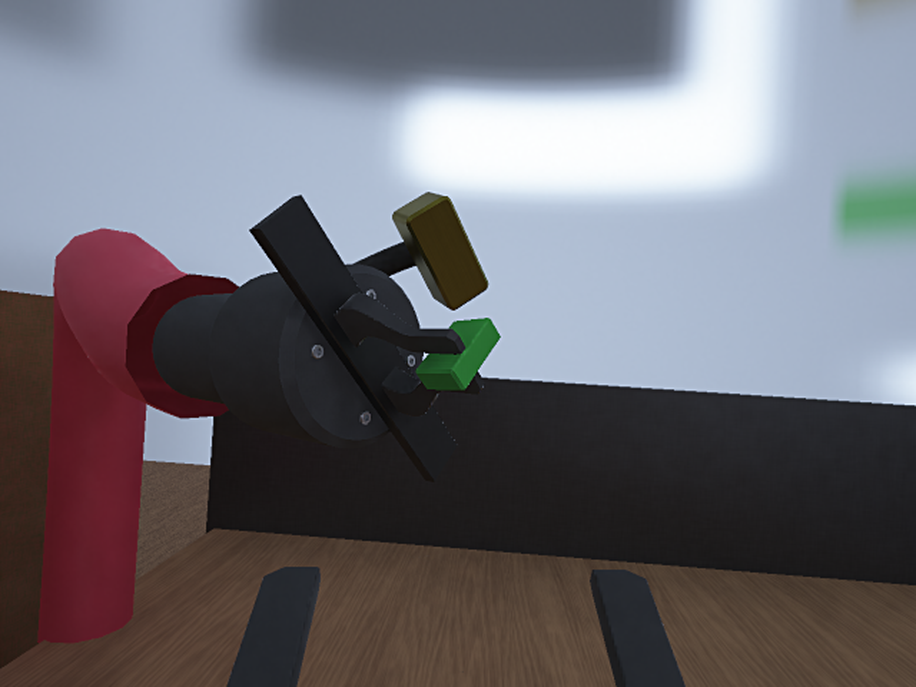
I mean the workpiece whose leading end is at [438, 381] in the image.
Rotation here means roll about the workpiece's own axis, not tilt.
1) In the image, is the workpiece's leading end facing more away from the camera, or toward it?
toward

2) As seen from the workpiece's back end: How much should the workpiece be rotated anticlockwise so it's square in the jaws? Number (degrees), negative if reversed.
5
